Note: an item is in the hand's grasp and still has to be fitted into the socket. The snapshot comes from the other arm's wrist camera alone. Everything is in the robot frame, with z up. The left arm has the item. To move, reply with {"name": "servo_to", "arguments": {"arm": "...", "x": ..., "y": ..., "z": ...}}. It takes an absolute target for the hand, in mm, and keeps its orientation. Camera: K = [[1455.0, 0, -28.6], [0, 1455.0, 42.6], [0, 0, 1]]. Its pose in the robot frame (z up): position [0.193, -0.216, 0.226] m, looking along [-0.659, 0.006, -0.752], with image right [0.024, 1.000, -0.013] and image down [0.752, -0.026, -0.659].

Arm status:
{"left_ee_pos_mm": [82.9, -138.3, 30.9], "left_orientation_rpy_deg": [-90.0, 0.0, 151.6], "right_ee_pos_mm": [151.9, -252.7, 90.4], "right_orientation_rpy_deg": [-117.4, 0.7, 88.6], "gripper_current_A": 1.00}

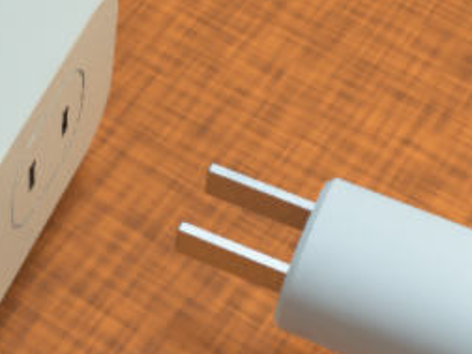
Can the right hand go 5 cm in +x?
{"name": "servo_to", "arguments": {"arm": "right", "x": 201.9, "y": -252.7, "z": 90.4}}
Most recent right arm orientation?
[-117.4, 0.7, 88.6]
